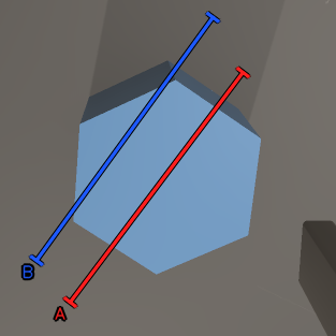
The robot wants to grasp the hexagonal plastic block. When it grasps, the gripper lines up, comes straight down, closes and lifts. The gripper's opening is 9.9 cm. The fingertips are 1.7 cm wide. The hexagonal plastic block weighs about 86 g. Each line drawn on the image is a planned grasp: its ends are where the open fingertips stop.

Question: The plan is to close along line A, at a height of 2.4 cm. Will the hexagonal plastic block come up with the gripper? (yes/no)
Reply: yes
